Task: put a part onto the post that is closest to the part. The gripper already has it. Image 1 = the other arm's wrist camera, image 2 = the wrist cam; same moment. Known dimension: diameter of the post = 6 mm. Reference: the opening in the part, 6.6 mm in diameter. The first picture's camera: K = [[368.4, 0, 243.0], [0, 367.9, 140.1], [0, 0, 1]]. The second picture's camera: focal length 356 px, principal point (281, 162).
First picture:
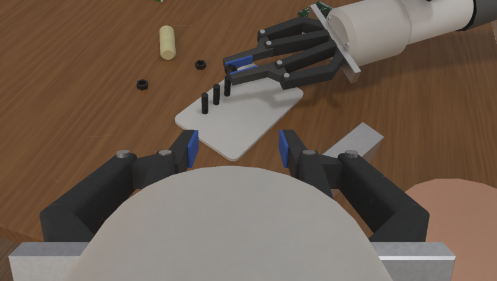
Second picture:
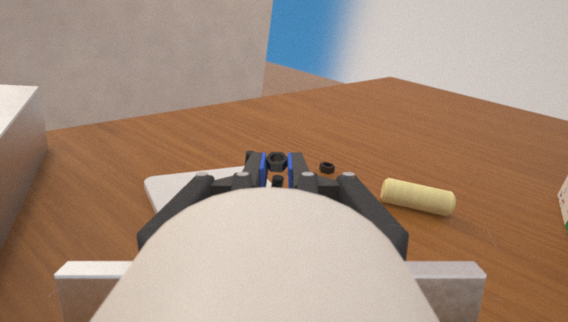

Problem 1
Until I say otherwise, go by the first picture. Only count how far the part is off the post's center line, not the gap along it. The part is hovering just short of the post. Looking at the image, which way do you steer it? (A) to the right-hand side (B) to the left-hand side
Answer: B
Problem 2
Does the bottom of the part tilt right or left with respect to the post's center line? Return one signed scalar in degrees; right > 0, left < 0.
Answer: -17
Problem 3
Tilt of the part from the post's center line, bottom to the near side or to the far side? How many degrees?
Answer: 2° to the far side
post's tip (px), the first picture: (228, 77)
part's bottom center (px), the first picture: (229, 72)
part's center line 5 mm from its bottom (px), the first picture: (231, 68)
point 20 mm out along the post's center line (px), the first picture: (228, 58)
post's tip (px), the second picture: (278, 177)
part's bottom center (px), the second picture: (276, 166)
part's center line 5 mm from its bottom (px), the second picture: (276, 158)
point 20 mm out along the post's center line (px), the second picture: (284, 139)
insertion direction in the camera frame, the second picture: [-0.14, 0.90, 0.41]
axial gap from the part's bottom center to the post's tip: 6.2 mm
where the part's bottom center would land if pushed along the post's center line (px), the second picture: (275, 177)
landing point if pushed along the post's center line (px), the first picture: (229, 78)
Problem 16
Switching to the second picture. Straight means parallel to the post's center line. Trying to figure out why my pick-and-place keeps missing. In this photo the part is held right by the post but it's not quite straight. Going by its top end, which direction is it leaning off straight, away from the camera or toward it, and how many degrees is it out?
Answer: Toward the camera, 15°
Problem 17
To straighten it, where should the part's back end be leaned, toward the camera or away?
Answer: It should be leaned away from the camera.
